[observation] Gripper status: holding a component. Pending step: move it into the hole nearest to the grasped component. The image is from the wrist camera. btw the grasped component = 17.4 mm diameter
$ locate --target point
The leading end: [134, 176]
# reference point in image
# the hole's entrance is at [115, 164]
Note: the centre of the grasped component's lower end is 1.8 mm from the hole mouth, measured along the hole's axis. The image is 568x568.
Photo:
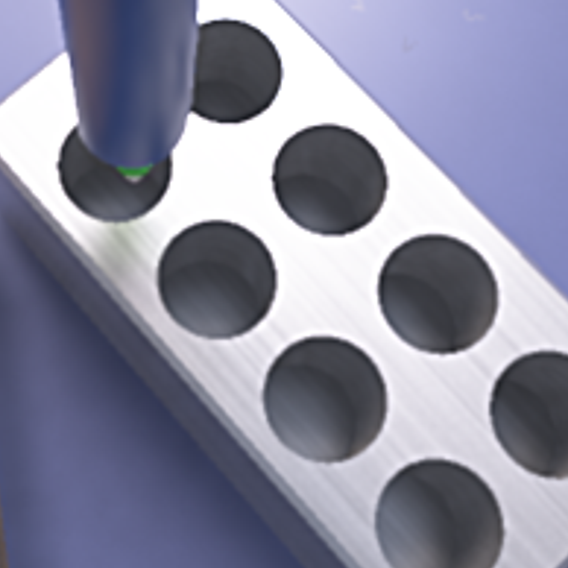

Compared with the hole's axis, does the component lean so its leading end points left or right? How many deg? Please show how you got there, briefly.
Leading end at [134, 176]
50 mm back along its center line: [131, 87]
If it were straight, that would be at [136, 87]
The difference has a component of 4.4 px left
At about 6.95 px/mm, that's 4.4 / 6.95 = 0.6 mm
Its tail end leans asin(0.6 / 50) = 1° that way, so its leading end points right
Answer: 1° right
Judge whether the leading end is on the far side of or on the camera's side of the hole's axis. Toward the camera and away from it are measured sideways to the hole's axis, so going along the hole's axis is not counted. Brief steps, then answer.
Leading end at [134, 176], hole at [115, 164]
Gap along the axis ≈ 1.8 mm
Pushed straight in, it lands at [134, 179]
Its miss has a component of 14.7 px towards the camera
Scale that way ≈ 5.48 px/mm
Offset = 14.7 / 5.48 = 2.7 mm
Answer: Camera's side
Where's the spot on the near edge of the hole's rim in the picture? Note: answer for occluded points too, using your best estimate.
[115, 223]
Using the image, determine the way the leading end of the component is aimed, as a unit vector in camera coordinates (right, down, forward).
[0.01, 0.35, 0.94]
